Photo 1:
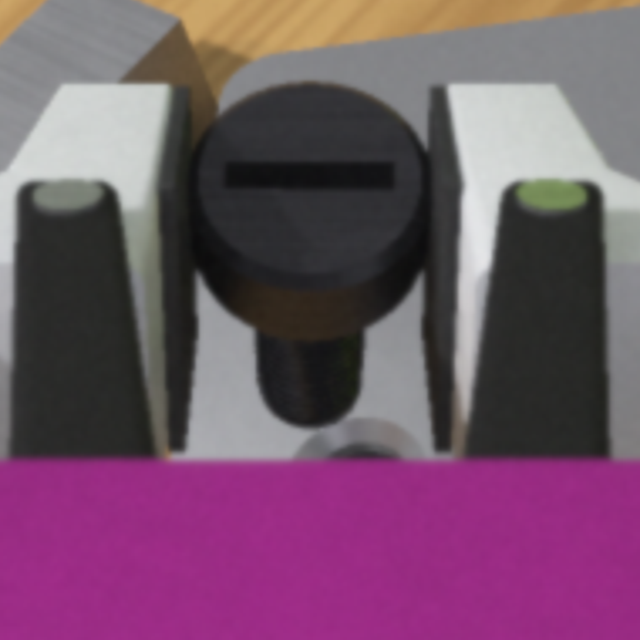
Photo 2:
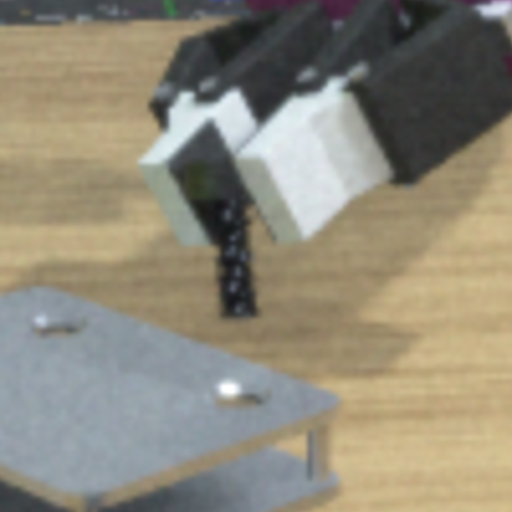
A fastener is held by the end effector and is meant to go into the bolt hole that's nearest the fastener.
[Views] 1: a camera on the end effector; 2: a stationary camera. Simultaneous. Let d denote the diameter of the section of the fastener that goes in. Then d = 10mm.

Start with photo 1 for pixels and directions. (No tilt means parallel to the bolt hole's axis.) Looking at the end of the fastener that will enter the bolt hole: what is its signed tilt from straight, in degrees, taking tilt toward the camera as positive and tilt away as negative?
-14°
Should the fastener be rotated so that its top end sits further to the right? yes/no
no
